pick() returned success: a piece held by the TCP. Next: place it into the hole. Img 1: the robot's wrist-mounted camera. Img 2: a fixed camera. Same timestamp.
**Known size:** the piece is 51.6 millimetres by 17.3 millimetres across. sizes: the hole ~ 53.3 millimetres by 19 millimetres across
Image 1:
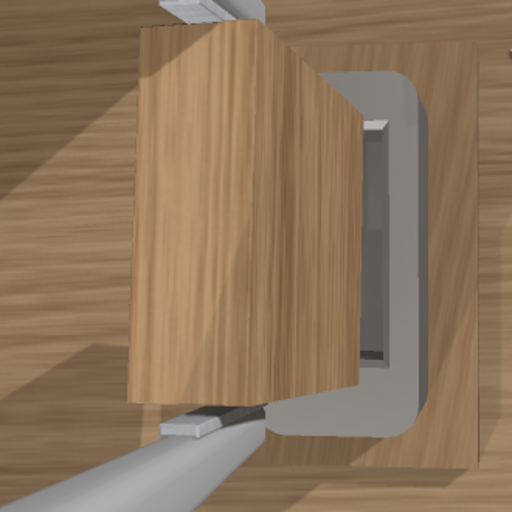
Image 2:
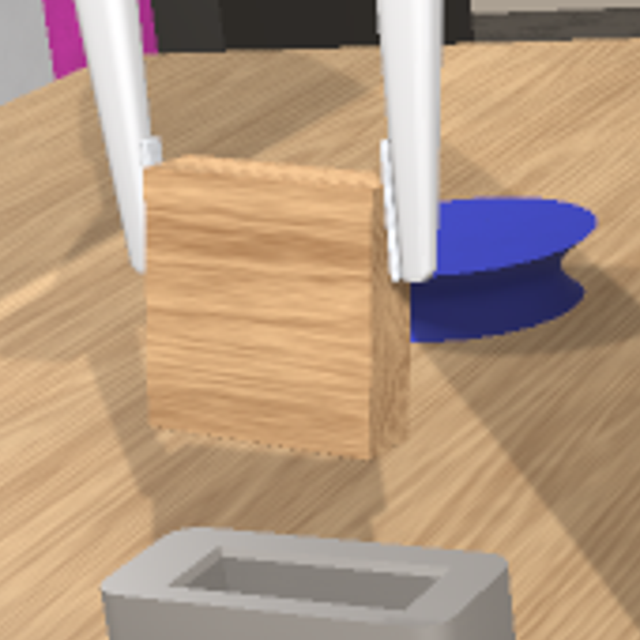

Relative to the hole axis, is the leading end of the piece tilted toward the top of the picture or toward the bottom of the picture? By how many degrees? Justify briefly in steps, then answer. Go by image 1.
Leading end at (318, 249)
50 mm back along its center line: (204, 214)
If it were straight, that would be at (242, 242)
The difference has a component of 28.6 px toward the top of the picture
At about 7.27 px/mm, that's 28.6 / 7.27 = 3.9 mm
Its tail end leans asin(3.9 / 50) = 4° that way, so its leading end points toward the bottom of the picture
So: down, 4°
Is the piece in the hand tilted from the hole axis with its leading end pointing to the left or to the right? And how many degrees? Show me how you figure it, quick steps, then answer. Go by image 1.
Leading end at (318, 249)
50 mm back along its center line: (204, 214)
If it were straight, that would be at (242, 242)
The difference has a component of 38.7 px to the left
At about 7.04 px/mm, that's 38.7 / 7.04 = 5.5 mm
Its tail end leans asin(5.5 / 50) = 6° that way, so its leading end points to the right
So: right, 6°
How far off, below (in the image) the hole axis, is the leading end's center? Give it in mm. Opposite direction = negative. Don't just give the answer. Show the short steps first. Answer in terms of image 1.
Leading end at (318, 249), hole at (340, 244)
Gap along the axis ≈ 32.8 mm
Pushed straight in, it lands at (348, 251)
Its miss has a component of 7.2 px toward the bottom of the picture
Scale that way ≈ 4.34 px/mm
Offset = 7.2 / 4.34 = 1.7 mm
So: 1.7
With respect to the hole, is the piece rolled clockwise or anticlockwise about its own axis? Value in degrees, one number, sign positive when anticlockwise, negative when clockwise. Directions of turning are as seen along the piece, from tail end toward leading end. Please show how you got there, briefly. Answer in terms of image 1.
Across its leading end, its midline runs from (315, 383) to (321, 117)
Matched to the hole, that would run from (316, 383) to (321, 117)
So it's rolled about 0°
So: 0
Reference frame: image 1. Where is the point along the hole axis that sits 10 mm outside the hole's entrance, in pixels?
(332, 243)
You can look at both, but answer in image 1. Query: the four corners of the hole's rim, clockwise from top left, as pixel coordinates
(300, 129), (381, 128), (381, 360), (300, 359)
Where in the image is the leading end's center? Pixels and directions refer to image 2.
(277, 433)
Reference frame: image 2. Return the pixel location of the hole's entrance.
(307, 576)
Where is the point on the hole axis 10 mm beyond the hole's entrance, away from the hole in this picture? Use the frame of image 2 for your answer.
(301, 533)
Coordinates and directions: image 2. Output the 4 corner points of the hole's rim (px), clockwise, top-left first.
(177, 583), (221, 549), (440, 570), (400, 606)
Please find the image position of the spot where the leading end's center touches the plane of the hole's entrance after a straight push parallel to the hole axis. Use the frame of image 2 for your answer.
(296, 579)
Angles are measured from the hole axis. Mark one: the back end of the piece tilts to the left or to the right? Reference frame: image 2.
right
